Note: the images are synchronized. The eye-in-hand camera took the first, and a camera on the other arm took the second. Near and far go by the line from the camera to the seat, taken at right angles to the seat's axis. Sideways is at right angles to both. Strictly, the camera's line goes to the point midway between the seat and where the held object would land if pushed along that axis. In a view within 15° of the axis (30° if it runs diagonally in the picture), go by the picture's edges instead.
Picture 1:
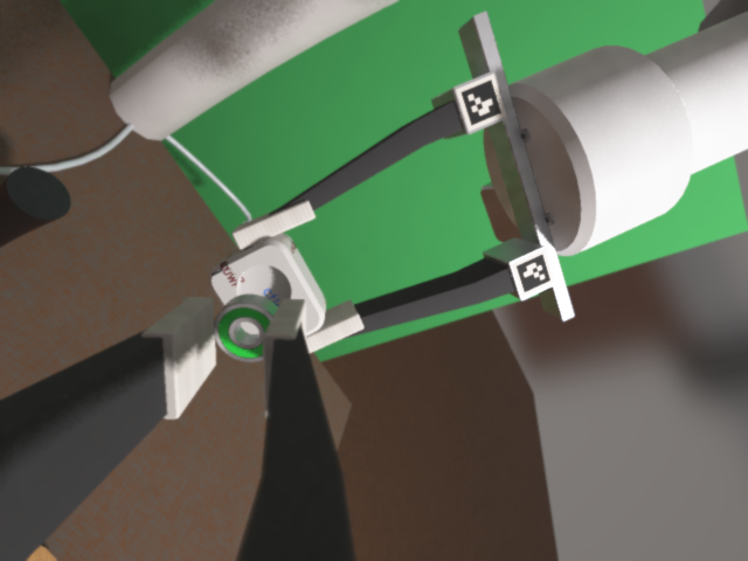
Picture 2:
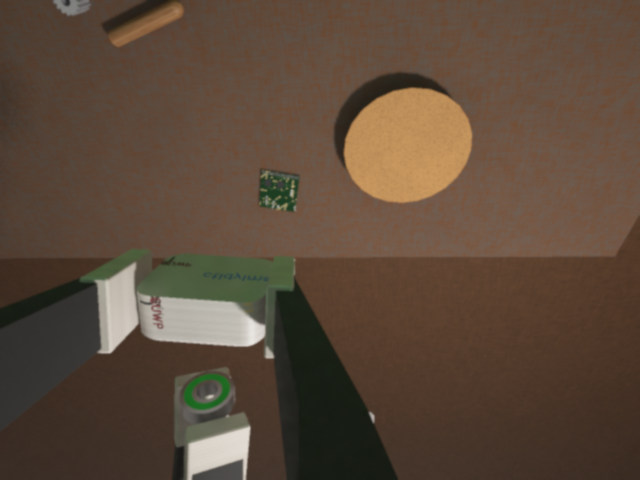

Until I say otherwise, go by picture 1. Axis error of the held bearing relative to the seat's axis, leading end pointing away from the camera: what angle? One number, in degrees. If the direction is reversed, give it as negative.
-5

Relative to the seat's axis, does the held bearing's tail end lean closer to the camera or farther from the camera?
farther

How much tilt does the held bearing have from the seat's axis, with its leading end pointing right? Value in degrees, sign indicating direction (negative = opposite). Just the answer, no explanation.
2

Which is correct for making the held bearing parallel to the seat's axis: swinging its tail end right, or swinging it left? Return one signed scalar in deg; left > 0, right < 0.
-2

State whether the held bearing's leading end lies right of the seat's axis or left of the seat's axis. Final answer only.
right

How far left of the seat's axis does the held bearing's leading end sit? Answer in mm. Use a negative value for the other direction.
-1.7

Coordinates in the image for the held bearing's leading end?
(252, 323)

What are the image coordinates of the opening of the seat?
(264, 290)

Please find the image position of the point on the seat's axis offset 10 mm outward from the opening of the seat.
(258, 300)

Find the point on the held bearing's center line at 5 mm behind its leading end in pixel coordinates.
(247, 331)

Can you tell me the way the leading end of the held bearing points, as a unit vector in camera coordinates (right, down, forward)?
[0.02, -0.34, 0.94]

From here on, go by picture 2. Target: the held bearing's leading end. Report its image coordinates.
(207, 390)

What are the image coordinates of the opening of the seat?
(201, 318)

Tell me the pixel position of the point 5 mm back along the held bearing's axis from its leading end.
(208, 400)

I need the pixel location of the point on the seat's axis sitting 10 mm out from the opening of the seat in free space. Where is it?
(203, 343)

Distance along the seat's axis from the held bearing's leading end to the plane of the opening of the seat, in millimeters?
29.1 mm

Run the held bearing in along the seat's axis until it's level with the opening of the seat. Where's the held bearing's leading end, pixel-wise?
(203, 321)

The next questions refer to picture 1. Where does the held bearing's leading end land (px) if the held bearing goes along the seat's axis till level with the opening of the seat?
(269, 291)

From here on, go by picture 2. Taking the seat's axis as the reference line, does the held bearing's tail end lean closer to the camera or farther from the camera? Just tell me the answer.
farther

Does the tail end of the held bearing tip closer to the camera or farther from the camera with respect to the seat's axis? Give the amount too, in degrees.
4° farther
